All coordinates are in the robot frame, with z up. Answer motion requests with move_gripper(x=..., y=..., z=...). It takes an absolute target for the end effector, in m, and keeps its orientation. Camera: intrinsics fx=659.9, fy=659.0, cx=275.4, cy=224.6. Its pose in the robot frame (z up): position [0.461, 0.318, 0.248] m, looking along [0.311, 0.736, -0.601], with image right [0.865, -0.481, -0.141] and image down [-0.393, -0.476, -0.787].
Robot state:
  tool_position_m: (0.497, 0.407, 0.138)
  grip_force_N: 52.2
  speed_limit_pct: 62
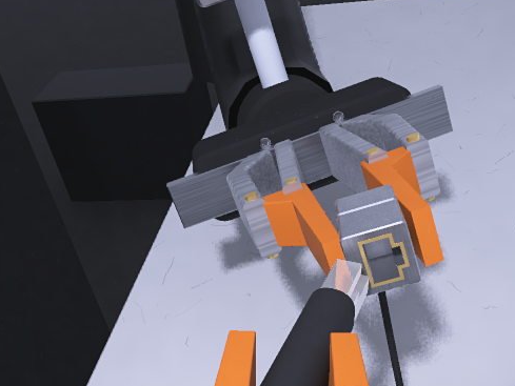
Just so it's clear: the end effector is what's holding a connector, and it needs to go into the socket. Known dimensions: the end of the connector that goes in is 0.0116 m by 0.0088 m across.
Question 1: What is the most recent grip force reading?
52.2 N
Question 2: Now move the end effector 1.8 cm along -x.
move_gripper(x=0.479, y=0.407, z=0.138)
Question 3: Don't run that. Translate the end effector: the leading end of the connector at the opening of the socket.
move_gripper(x=0.507, y=0.406, z=0.140)
